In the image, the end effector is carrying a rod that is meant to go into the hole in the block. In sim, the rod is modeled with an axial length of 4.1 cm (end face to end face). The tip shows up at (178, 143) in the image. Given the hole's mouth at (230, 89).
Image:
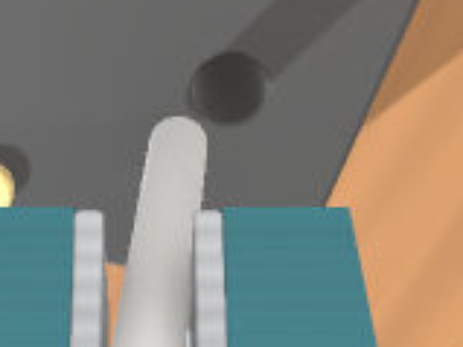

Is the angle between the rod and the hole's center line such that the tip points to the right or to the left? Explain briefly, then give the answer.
Tip at (178, 143)
20 mm back along its center line: (159, 279)
If it were straight, that would be at (184, 280)
The difference has a component of 25.3 px to the left
At about 14.33 px/mm, that's 25.3 / 14.33 = 1.8 mm
Its tail end leans asin(1.8 / 20) = 5° that way, so its tip points to the right
=> right
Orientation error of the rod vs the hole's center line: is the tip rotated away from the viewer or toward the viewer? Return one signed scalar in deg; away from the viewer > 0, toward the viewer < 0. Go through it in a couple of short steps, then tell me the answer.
Tip at (178, 143)
20 mm back along its center line: (159, 279)
If it were straight, that would be at (184, 280)
The difference has a component of 2.8 px toward the viewer
At about 11.82 px/mm, that's 2.8 / 11.82 = 0.2 mm
Its tail end leans asin(0.2 / 20) = 1° that way, so its tip points away from the viewer
=> 1
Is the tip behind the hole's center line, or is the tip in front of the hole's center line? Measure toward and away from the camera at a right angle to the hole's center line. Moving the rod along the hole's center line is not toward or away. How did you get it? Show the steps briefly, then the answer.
Tip at (178, 143), hole at (230, 89)
Gap along the axis ≈ 2.7 mm
Pushed straight in, it lands at (178, 128)
Its miss has a component of 32.8 px away from the viewer
Scale that way ≈ 10.86 px/mm
Offset = 32.8 / 10.86 = 3.0 mm
=> behind
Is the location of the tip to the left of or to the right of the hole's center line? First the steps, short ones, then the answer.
Tip at (178, 143), hole at (230, 89)
Gap along the axis ≈ 2.7 mm
Pushed straight in, it lands at (178, 128)
Its miss has a component of 55.2 px to the left
Scale that way ≈ 11.88 px/mm
Offset = 55.2 / 11.88 = 4.6 mm
=> left
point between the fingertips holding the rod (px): (148, 263)
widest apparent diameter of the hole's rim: 76 px
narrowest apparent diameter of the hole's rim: 69 px
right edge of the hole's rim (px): (267, 86)
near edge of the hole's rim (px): (227, 54)
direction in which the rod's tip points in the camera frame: [0.09, -0.62, 0.78]
